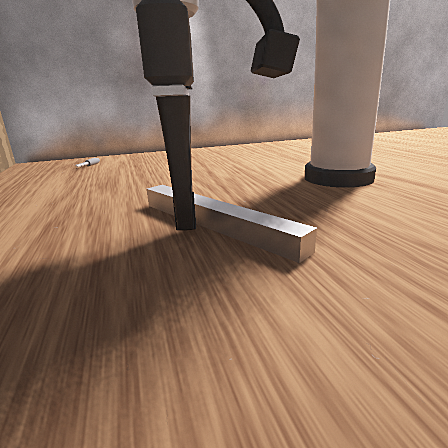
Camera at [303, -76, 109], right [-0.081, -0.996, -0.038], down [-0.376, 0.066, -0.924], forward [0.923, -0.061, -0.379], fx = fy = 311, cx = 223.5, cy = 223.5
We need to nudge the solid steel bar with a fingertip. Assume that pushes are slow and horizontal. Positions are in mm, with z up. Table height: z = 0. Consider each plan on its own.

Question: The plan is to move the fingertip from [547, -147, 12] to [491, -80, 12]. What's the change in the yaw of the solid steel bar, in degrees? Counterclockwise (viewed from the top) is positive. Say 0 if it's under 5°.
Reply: -36

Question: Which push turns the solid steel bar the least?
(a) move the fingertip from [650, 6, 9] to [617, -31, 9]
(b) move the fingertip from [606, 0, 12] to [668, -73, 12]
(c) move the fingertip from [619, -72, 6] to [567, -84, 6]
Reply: (a)
